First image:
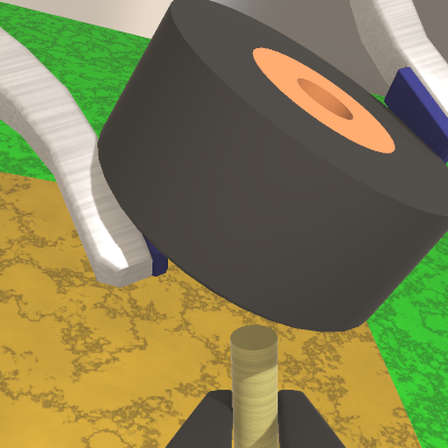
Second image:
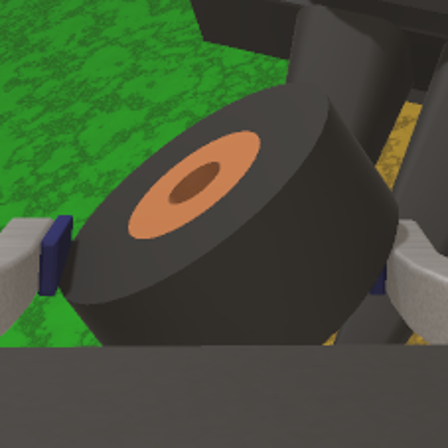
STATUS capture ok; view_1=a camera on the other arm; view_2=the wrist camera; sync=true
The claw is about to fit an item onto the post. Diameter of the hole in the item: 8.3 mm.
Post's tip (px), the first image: (253, 337)
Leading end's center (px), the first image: (243, 214)
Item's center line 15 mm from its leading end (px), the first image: (306, 125)
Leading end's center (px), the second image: (270, 287)
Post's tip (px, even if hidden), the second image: (277, 361)
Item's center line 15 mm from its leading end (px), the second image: (210, 205)
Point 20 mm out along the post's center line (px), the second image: (261, 282)
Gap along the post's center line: 19 mm
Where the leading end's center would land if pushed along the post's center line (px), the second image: (284, 363)
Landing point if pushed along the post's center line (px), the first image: (246, 337)
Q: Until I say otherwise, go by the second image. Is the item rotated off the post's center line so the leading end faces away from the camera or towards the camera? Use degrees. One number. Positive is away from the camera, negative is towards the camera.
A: -26
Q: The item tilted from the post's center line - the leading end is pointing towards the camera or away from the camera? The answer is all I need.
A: Towards
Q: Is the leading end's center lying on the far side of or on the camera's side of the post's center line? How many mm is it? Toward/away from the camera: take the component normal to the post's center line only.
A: Camera's side, 1 mm
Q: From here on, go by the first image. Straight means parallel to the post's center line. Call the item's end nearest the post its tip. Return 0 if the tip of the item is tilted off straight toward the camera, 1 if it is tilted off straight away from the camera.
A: 1
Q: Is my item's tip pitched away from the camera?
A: Yes.
